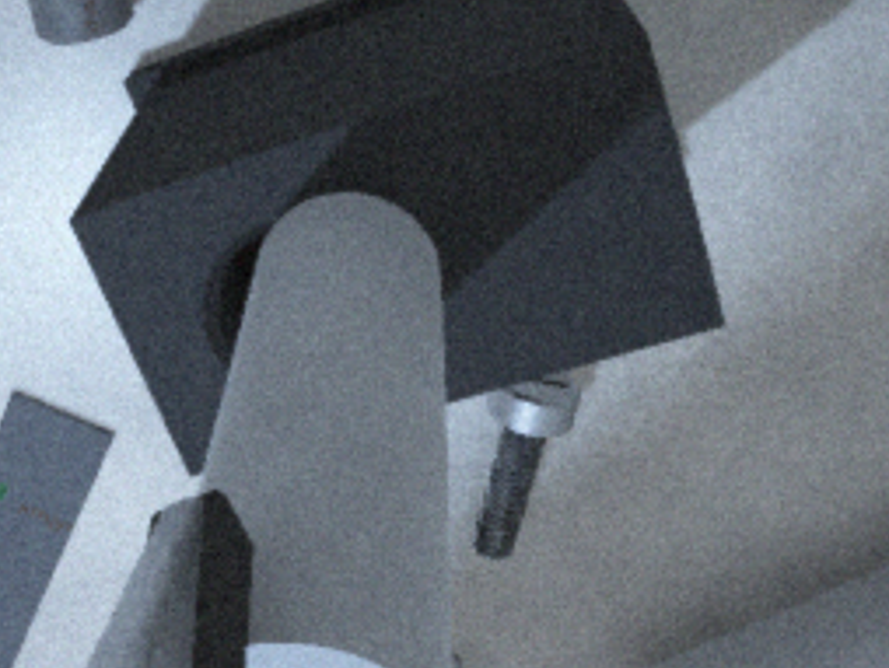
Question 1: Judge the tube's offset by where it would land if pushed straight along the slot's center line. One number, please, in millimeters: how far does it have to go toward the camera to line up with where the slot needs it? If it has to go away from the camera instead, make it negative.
-8.1 mm

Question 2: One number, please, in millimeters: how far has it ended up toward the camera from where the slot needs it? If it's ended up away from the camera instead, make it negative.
+8.1 mm

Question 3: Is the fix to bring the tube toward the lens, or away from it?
Away from the lens, 8.1 mm.

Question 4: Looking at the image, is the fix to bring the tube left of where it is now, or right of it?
The fix is to bring it left.

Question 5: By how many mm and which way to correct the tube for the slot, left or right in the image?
5.6 mm left
